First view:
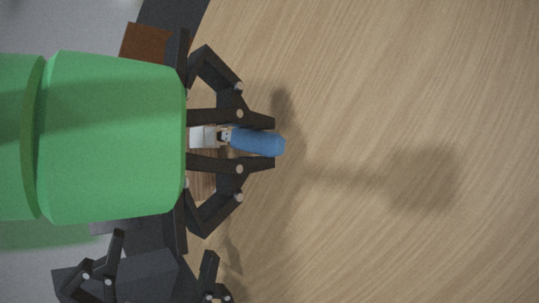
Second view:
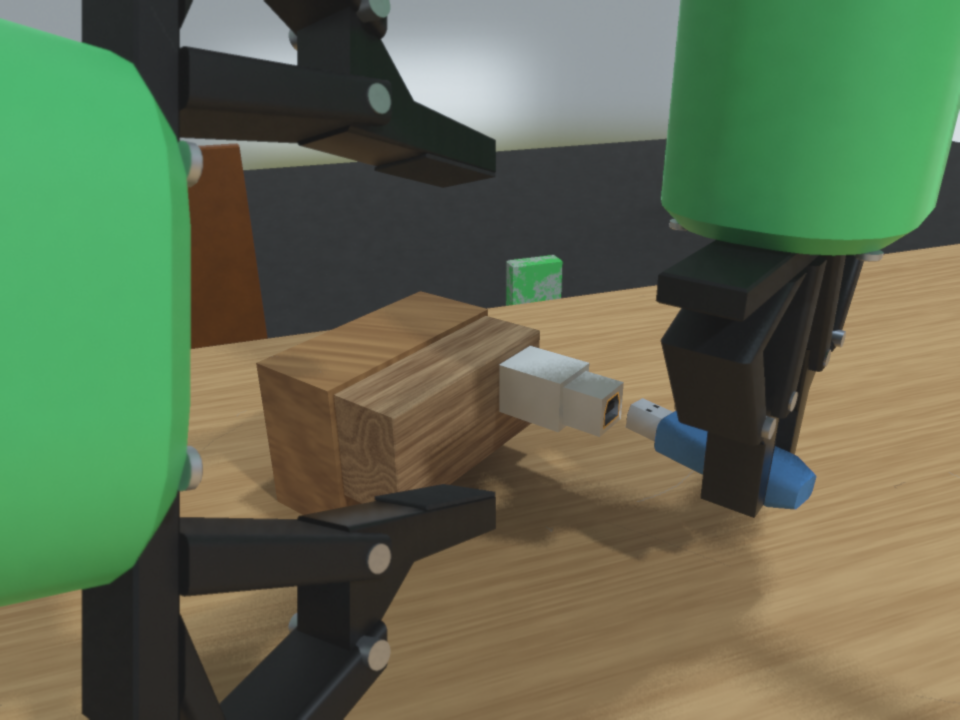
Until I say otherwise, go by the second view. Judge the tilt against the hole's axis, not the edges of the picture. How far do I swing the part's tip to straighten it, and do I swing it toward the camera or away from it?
7.2°, toward the camera
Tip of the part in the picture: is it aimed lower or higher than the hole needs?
higher
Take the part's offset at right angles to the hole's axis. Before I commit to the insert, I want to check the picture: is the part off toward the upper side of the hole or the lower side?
It's off toward the upper side in the picture.
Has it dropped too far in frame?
No
